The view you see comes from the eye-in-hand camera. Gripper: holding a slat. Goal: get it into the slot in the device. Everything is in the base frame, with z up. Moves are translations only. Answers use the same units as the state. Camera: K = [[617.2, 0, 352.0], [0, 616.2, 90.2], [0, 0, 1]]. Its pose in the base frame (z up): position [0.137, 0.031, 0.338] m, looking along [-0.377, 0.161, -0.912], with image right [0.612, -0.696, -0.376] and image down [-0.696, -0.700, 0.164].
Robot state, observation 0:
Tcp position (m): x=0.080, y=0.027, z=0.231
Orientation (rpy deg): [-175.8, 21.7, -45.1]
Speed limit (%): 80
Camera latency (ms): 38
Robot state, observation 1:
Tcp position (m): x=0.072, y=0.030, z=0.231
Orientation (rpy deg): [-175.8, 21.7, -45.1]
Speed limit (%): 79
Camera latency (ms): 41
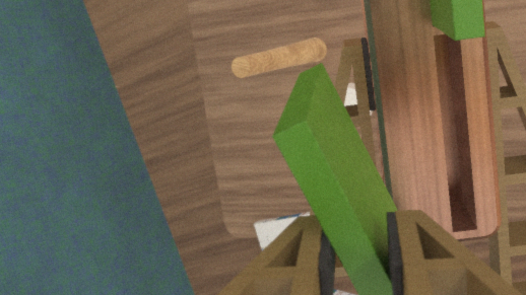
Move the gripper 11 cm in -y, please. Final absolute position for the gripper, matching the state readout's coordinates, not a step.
x=0.072, y=-0.080, z=0.231
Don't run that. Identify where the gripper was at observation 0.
x=0.080, y=0.027, z=0.231
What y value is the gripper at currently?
0.030
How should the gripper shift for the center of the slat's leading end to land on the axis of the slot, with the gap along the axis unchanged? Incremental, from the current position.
x=0.020, y=-0.015, z=-0.010
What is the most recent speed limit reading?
79%
